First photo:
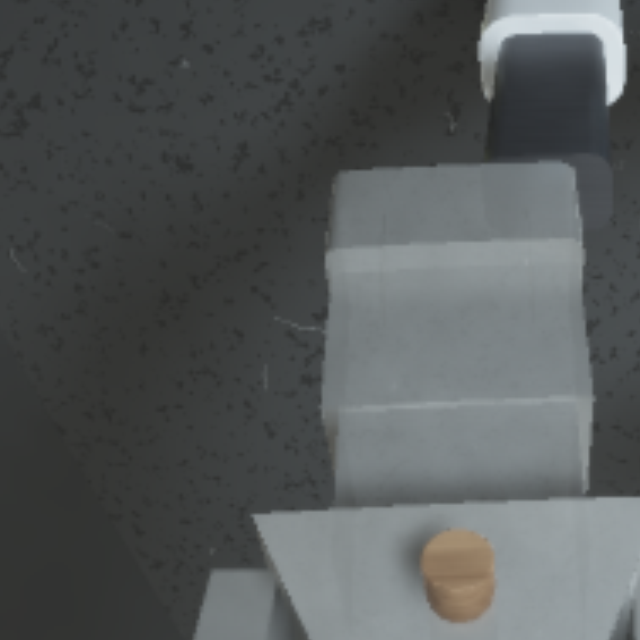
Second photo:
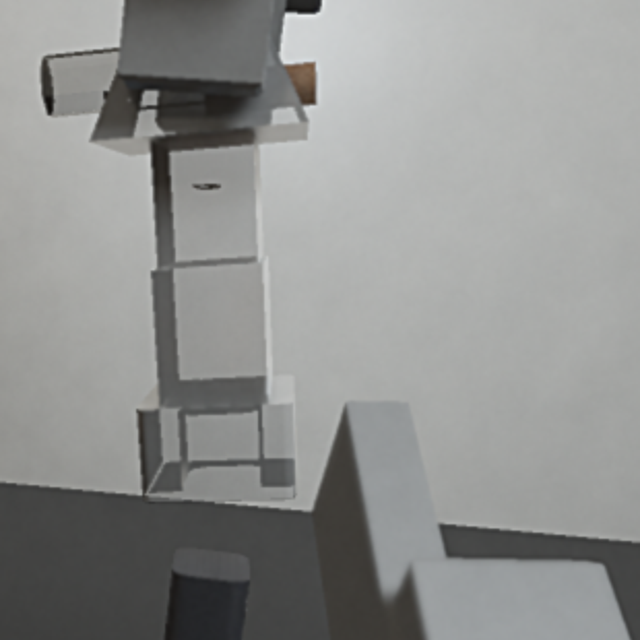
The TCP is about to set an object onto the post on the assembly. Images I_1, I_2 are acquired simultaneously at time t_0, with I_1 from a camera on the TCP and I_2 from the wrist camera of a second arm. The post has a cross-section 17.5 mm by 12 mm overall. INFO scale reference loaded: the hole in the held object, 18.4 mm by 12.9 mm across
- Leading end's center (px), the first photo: [456, 238]
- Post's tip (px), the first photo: [547, 193]
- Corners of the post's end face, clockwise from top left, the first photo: [479, 157], [612, 153], [613, 230], [486, 234]
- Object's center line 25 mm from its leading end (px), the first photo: [458, 380]
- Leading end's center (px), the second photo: [224, 479]
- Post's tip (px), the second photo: [211, 563]
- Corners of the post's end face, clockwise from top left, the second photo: [176, 546], [248, 554], [250, 583], [170, 573]
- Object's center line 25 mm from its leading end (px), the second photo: [216, 329]
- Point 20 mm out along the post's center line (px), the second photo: [226, 439]
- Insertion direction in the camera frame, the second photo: [-0.10, 0.98, 0.18]
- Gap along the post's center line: 11.8 mm
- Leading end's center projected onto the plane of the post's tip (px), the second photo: [215, 547]
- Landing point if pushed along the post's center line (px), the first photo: [462, 193]
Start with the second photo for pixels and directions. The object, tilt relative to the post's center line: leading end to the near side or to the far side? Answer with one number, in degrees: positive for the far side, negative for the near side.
4.1
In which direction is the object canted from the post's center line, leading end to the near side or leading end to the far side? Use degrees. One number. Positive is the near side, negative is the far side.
-4.1
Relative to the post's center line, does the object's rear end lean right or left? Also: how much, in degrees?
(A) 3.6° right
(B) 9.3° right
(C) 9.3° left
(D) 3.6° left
C
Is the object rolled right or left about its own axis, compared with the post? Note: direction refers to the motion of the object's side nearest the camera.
Left
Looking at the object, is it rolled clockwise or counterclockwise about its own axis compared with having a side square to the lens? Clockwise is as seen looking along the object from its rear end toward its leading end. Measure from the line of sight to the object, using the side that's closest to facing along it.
Clockwise
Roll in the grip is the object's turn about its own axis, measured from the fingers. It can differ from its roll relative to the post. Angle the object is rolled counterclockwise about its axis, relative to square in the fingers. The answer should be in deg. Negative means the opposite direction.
-0.4
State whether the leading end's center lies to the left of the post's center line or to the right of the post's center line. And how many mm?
0.4 mm right
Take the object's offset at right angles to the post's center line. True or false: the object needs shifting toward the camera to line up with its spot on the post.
True
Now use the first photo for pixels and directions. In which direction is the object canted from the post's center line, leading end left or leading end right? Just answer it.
Left
